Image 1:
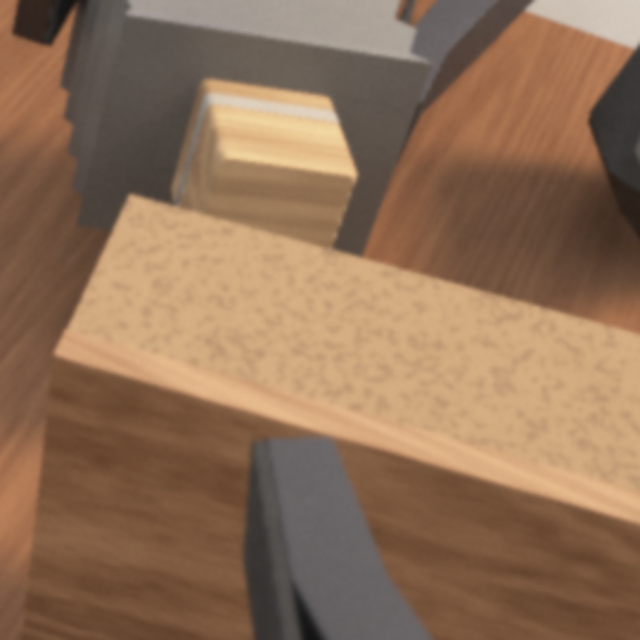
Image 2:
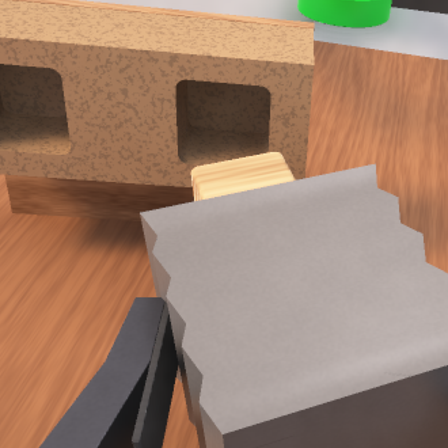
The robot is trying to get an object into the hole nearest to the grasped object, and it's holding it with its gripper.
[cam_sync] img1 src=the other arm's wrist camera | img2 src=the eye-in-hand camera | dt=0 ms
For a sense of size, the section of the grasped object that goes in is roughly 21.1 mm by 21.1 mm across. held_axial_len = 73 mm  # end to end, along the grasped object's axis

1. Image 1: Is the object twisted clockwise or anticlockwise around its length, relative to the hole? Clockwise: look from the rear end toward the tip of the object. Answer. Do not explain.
anticlockwise
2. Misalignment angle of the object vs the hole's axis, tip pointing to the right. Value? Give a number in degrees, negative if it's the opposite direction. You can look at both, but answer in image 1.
19.7
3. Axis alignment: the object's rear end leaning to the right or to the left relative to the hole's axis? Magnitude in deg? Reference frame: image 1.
left, 19.7°
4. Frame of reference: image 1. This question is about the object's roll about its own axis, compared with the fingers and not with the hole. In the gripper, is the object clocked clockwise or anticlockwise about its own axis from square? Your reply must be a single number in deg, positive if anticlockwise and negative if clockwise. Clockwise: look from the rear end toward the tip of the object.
-1.6
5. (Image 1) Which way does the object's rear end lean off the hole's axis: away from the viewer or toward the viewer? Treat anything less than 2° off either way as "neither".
away
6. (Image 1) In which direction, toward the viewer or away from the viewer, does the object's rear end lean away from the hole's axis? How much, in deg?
away, 9.2°
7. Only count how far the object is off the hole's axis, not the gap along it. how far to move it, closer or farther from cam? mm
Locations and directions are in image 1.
closer, 3.5 mm
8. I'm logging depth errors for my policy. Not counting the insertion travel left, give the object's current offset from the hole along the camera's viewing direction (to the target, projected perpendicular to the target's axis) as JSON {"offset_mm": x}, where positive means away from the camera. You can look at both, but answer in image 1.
{"offset_mm": 3.5}
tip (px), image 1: (271, 224)
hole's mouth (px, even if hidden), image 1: (273, 345)
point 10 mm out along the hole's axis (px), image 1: (289, 298)
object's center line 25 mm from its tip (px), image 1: (247, 136)
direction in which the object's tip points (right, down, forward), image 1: [0.10, 0.64, -0.76]
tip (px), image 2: (238, 193)
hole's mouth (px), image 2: (223, 126)
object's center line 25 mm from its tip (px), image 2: (271, 264)
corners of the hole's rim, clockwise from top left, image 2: (175, 78), (271, 86), (267, 169), (178, 163)
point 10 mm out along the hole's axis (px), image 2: (219, 143)
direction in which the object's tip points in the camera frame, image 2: [-0.38, -0.68, 0.63]
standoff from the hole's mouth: 28.2 mm
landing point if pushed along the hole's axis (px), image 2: (246, 138)
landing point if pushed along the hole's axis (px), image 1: (226, 349)
